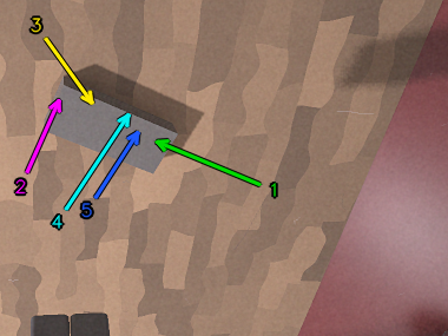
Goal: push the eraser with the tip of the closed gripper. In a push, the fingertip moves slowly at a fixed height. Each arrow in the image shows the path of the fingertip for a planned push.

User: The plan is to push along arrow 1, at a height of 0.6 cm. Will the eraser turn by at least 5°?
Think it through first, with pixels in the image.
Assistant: The push goes from (259, 184) to (157, 141).
In the image, it goes mostly left.
The center of mass is at (110, 126).
The push's line passes through the center of mass.
Pushing left, through the center of mass, slides it with almost no turn.
Answer: No
